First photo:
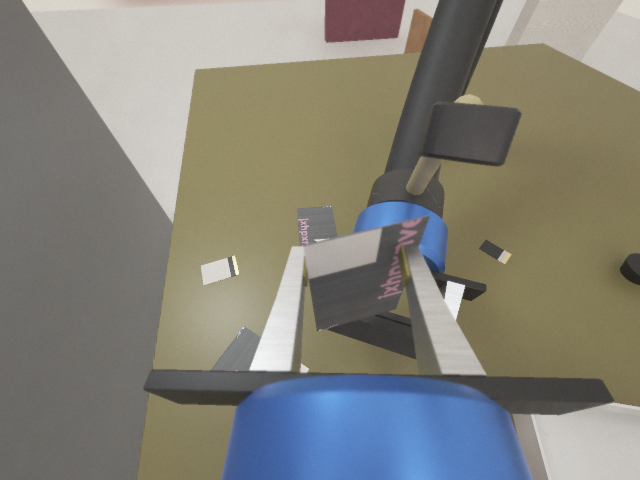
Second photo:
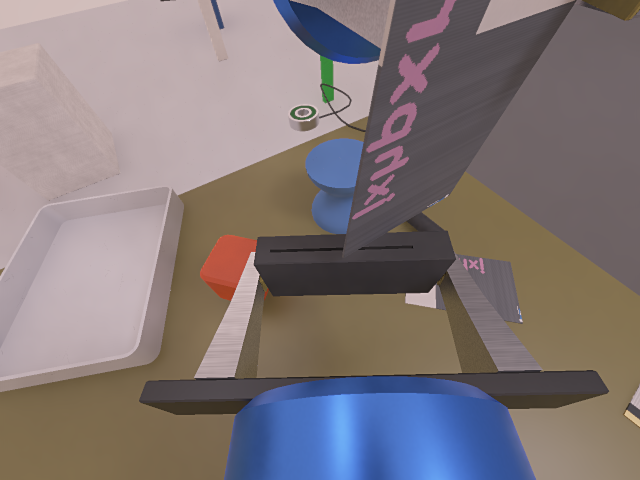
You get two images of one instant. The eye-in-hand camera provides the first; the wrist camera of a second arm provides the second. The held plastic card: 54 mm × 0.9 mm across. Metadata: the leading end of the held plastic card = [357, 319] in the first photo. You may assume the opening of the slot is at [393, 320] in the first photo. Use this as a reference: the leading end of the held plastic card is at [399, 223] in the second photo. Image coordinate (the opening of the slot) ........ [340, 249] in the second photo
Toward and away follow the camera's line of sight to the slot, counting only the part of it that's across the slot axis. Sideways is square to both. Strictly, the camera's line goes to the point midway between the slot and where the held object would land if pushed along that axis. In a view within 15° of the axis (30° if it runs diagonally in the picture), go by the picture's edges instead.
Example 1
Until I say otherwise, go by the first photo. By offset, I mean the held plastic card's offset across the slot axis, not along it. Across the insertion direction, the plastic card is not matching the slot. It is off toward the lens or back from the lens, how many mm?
Toward the lens, 13.0 mm.

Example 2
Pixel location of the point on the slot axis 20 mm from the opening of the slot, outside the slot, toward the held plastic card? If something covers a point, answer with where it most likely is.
[400, 307]

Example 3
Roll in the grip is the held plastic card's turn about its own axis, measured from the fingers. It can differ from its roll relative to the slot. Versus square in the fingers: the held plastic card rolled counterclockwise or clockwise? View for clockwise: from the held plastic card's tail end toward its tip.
Counterclockwise

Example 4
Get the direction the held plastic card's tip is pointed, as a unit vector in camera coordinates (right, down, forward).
[0.05, 0.65, 0.76]

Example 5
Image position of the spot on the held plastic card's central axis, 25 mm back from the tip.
[359, 301]

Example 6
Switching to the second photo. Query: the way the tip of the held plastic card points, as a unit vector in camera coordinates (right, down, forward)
[-0.02, 0.52, 0.85]

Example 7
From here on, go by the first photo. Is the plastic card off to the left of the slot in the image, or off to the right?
It's off to the left.

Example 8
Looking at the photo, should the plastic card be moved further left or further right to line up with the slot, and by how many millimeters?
Further right, 20.8 mm

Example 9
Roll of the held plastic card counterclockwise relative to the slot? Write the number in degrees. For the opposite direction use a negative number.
33

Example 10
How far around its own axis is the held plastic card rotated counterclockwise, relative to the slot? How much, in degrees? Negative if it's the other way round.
33

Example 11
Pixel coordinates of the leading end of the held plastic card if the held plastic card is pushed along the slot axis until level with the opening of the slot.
[356, 321]

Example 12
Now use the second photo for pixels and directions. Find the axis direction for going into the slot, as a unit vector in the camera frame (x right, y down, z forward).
[0.06, 0.52, 0.85]

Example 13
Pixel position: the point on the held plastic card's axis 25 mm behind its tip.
[422, 176]

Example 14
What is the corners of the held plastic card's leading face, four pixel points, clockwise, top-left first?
[345, 254], [445, 195], [446, 196], [346, 256]

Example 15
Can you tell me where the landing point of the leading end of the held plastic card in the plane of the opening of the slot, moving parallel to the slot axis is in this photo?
[398, 228]

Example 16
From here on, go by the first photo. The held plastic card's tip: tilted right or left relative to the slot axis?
Right

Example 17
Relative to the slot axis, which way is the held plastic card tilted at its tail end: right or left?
Left

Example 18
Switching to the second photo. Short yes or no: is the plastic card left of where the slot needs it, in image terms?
No

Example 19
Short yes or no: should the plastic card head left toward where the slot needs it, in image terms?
Yes
